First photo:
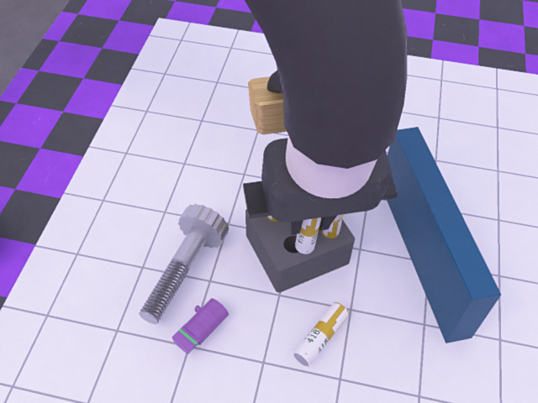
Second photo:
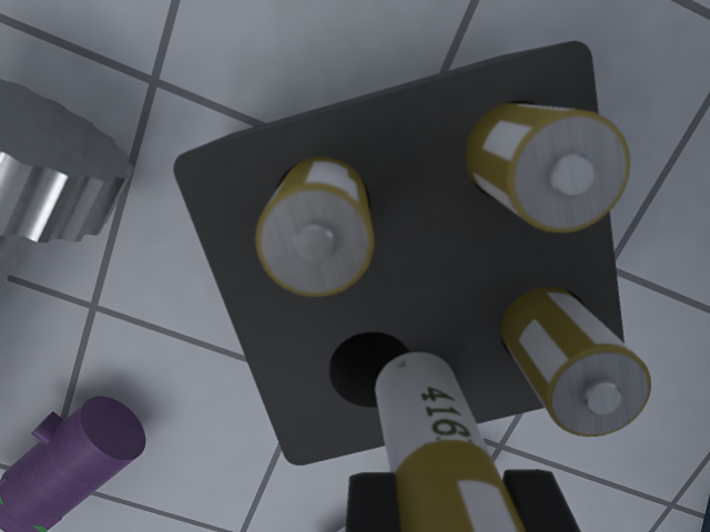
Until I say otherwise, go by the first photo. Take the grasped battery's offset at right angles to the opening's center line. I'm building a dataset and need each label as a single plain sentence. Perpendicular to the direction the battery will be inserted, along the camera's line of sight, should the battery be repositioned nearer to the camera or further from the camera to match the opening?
It should be repositioned further from the camera.

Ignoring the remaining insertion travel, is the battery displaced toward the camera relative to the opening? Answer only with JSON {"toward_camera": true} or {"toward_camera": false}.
{"toward_camera": true}

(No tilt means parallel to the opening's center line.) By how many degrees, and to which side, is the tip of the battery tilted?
3° to the left

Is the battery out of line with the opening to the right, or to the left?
right
